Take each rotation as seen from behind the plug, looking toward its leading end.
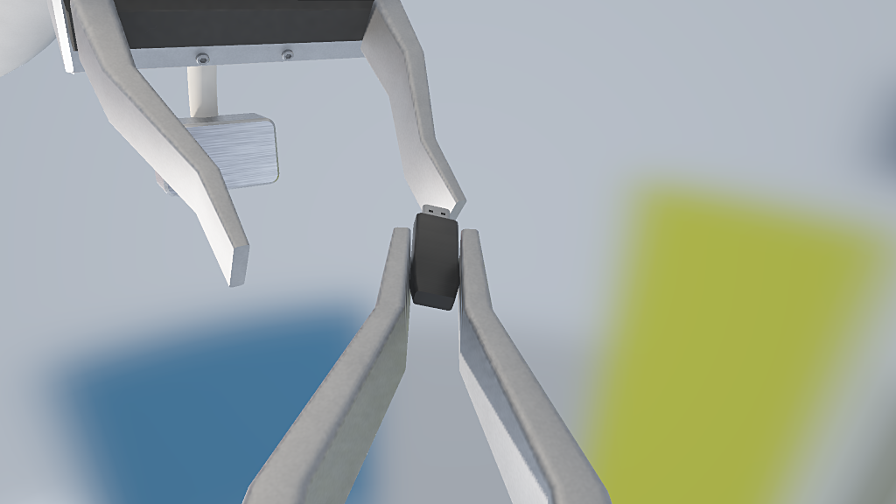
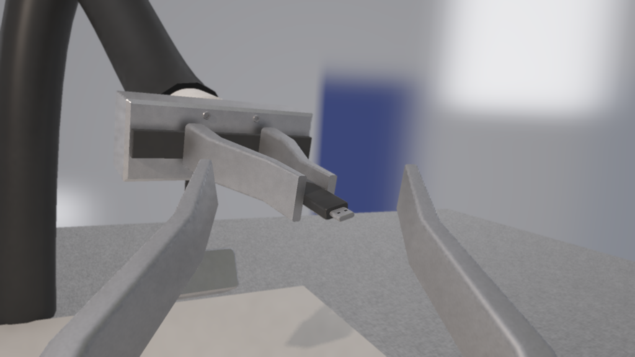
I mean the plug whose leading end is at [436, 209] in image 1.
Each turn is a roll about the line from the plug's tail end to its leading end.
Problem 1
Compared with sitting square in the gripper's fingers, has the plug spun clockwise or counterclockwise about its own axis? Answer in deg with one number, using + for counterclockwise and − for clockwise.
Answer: -13
